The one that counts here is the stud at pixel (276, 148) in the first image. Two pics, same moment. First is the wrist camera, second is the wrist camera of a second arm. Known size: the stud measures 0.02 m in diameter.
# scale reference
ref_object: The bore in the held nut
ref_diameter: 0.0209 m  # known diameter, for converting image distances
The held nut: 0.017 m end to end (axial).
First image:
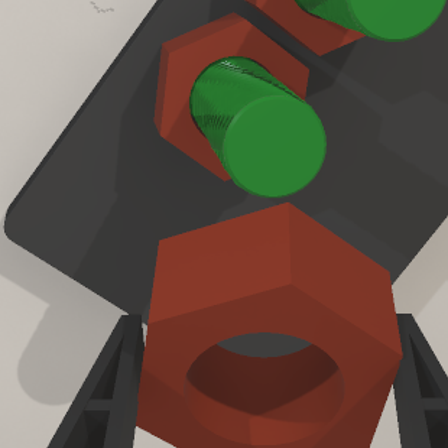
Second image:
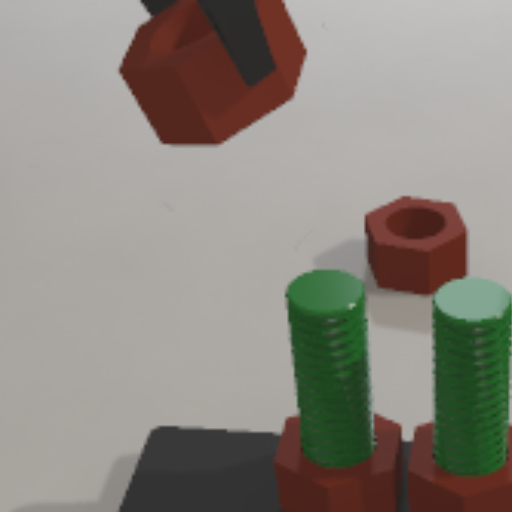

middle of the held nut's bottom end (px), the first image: (264, 304)
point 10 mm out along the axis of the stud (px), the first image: (287, 161)
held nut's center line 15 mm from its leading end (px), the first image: (264, 380)
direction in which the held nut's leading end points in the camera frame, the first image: [0.00, -0.61, 0.79]
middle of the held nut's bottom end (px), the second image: (235, 99)
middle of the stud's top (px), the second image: (325, 289)
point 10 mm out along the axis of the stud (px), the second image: (322, 251)
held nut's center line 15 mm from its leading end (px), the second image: (199, 31)
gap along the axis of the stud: 43.8 mm
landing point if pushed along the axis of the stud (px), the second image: (259, 283)
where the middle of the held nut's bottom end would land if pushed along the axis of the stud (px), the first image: (218, 216)

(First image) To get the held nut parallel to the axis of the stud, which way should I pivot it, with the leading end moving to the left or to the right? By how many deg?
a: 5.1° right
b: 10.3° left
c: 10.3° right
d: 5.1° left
b

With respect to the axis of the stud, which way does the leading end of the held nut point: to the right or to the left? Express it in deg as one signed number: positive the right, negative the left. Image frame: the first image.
10.3

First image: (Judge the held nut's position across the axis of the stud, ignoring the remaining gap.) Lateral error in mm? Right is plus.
-10.7 mm

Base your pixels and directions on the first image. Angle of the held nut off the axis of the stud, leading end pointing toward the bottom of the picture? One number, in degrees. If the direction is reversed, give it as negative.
-18.9

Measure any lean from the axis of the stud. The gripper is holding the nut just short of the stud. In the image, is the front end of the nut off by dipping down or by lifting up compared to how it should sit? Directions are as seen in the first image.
up

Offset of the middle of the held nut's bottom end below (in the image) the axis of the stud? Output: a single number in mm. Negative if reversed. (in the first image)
12.3
